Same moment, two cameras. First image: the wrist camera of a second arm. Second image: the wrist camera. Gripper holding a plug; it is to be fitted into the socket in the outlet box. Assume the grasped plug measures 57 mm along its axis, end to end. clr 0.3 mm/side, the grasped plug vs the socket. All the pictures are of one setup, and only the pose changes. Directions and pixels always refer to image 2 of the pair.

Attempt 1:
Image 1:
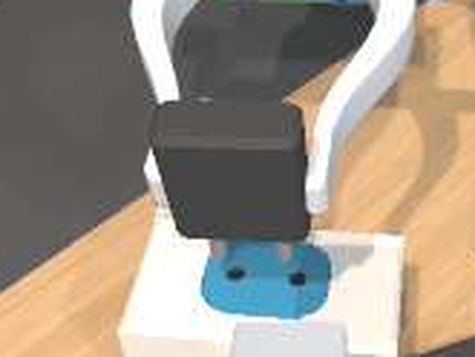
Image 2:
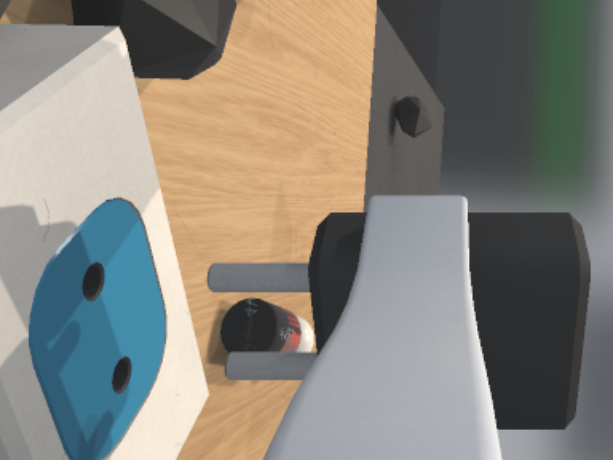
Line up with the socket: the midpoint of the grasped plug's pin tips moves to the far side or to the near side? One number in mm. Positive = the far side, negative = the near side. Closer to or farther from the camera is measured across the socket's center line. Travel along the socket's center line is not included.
-5.7

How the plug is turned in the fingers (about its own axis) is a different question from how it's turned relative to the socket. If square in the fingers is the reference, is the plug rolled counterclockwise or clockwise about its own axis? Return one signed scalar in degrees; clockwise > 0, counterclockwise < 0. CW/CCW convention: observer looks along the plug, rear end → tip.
-1

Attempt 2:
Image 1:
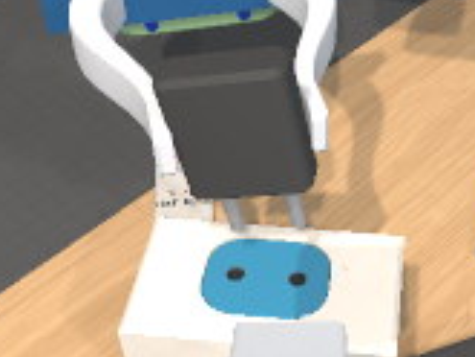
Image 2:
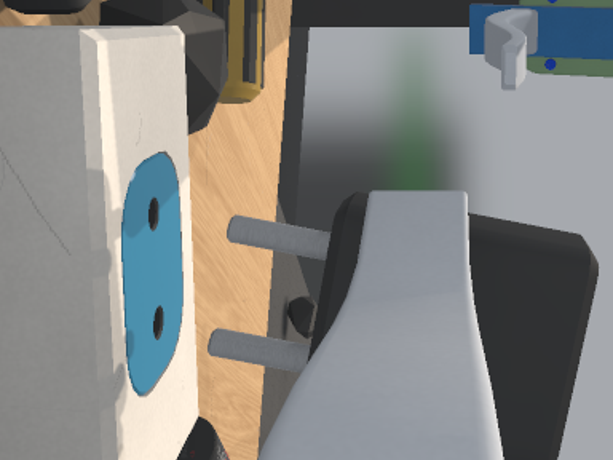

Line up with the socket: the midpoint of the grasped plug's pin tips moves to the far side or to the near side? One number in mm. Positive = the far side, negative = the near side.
8.4

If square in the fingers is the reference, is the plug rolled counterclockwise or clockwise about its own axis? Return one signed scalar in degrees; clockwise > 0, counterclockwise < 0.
21

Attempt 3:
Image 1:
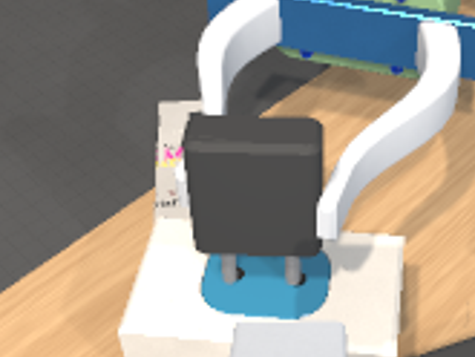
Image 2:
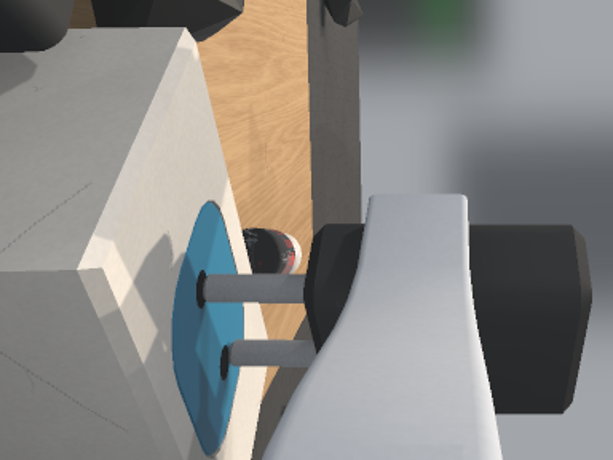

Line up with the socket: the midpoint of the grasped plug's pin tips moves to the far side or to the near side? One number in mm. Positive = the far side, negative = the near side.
-2.1

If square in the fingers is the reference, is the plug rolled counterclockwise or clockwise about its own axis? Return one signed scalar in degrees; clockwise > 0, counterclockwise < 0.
-15

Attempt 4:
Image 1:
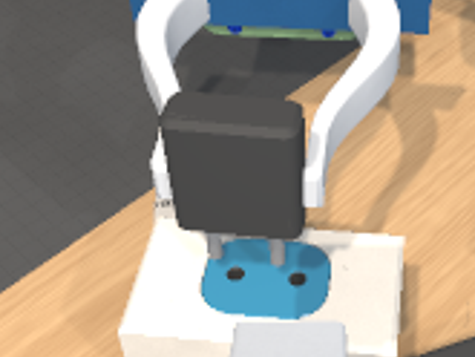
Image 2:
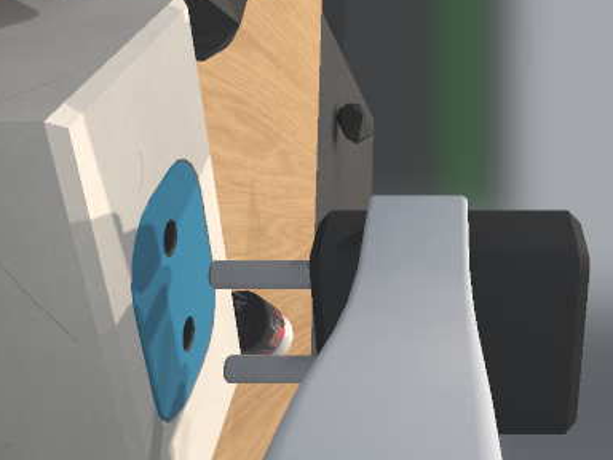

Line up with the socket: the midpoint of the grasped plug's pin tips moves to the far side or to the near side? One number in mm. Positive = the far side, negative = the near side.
-2.8

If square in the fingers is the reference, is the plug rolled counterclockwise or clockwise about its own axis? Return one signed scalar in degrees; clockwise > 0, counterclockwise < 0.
3
